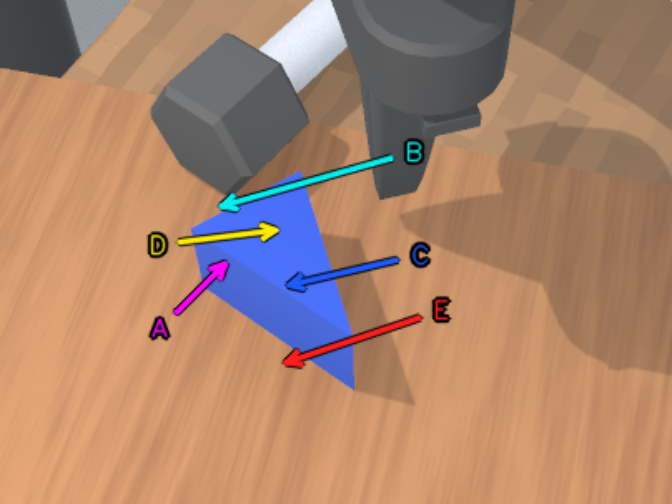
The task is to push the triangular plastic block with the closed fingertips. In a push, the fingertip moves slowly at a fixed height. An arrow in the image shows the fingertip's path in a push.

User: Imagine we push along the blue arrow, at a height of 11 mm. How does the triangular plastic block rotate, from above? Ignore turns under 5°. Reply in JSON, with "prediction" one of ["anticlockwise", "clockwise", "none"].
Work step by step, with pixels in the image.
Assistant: The push goes from (396, 260) to (289, 285).
In the image, it goes mostly left.
The center of mass is at (283, 272). Projected to the push's height, it's at (284, 285).
The push's line passes through the center of mass.
Pushing left, through the center of mass, slides it with almost no turn.
Answer: {"prediction": "none"}
